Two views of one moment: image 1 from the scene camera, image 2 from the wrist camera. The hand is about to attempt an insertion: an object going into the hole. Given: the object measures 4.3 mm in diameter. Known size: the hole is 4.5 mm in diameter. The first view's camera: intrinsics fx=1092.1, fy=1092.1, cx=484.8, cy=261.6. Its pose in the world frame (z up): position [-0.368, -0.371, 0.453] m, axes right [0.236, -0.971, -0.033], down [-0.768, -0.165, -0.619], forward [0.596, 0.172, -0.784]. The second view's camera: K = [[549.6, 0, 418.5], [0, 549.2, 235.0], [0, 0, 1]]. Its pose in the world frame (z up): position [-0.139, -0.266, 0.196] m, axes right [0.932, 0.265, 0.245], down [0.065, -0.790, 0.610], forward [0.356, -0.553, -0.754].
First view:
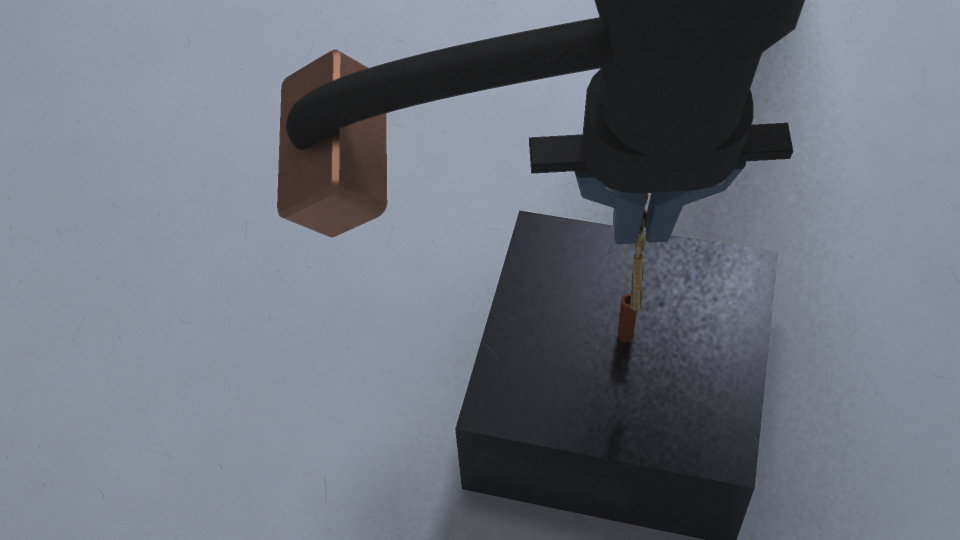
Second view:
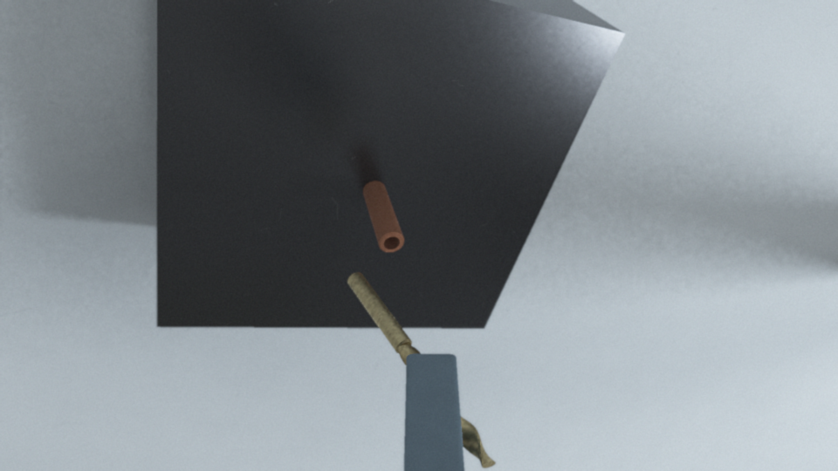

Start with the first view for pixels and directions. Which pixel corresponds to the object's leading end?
(635, 307)
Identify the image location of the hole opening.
(629, 300)
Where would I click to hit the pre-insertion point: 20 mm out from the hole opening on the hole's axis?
(633, 271)
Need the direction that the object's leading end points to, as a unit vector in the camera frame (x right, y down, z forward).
[0.03, 0.82, 0.58]
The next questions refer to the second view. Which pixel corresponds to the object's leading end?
(354, 278)
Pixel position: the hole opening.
(391, 243)
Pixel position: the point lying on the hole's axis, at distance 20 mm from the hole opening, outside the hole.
(408, 293)
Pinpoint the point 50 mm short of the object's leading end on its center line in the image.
(465, 432)
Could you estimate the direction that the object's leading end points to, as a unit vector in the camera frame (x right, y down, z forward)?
[-0.51, -0.55, 0.66]
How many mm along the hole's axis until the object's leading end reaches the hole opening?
11.2 mm
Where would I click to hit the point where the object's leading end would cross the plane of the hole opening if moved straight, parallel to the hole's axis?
(348, 250)
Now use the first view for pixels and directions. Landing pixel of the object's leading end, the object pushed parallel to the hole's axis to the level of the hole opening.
(633, 323)
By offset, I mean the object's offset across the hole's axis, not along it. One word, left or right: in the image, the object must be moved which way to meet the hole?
left
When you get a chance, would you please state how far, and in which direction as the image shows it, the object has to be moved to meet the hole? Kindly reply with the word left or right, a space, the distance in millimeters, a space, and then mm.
left 2.8 mm
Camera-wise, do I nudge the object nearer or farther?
farther
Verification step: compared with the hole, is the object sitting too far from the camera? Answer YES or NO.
NO
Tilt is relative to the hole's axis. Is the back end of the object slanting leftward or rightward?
It slants leftward.
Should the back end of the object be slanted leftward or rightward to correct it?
It should be slanted rightward.
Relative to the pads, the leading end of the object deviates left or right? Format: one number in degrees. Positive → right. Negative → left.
-1
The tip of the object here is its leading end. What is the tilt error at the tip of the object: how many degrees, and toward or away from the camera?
16° toward the camera
